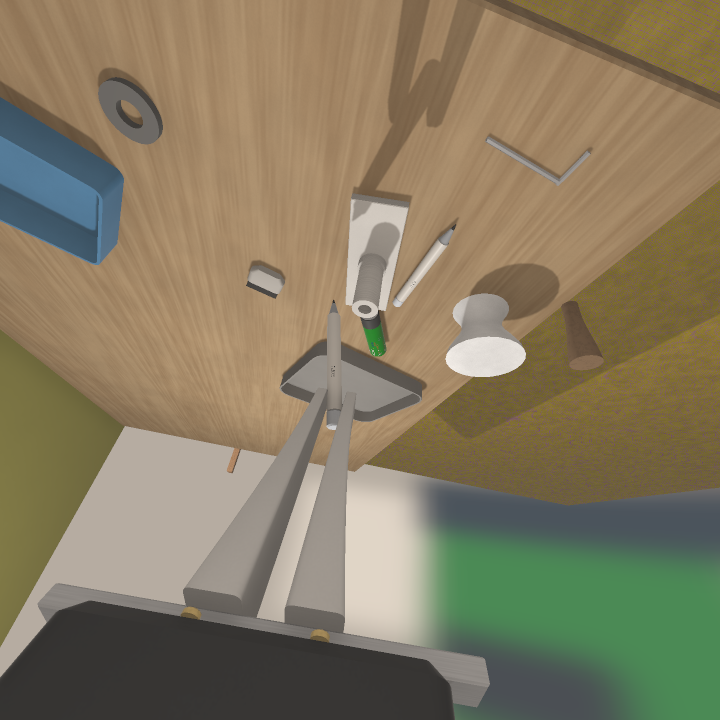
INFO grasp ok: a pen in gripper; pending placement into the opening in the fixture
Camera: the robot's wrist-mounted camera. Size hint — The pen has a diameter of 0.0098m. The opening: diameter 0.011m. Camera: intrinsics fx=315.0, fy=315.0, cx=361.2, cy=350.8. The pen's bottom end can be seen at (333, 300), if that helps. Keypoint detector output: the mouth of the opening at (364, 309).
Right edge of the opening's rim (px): (371, 310)
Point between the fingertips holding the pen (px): (336, 399)
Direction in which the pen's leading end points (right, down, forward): [-0.05, -0.84, 0.54]
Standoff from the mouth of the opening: 0.1 cm
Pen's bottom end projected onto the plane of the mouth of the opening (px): (334, 298)

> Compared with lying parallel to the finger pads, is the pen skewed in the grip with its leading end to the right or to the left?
Left

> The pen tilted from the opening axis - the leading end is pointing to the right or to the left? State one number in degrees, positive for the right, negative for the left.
-11

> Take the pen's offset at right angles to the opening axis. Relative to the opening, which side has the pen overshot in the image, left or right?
Left

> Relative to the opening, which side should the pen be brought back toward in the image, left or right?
Right

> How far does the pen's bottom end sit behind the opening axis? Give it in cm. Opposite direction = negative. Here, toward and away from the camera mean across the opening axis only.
-0.5
